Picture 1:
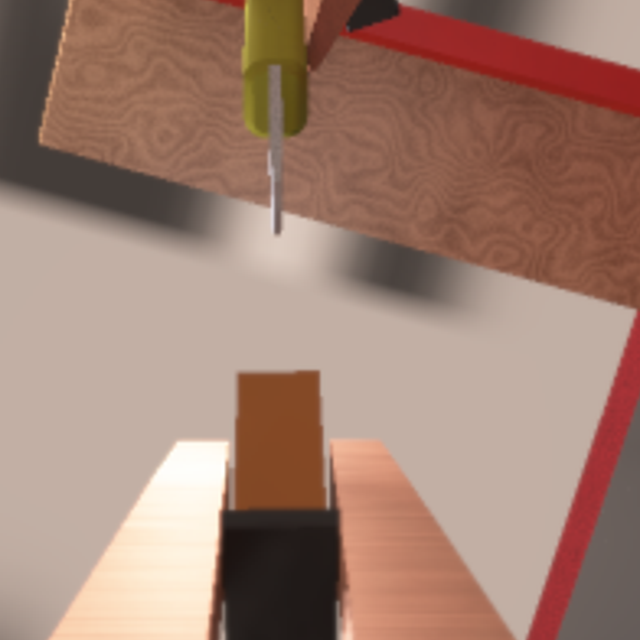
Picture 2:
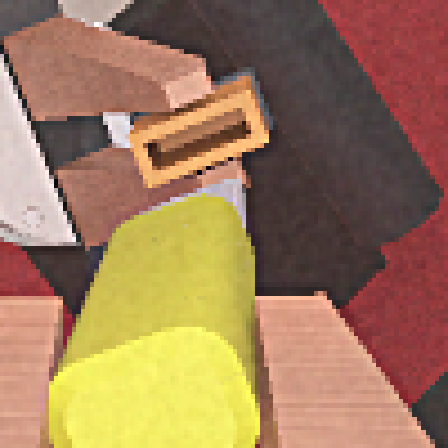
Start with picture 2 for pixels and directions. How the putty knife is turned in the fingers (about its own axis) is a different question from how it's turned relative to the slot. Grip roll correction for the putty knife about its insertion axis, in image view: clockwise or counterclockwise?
clockwise
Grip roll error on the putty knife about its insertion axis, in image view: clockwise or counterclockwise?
counterclockwise
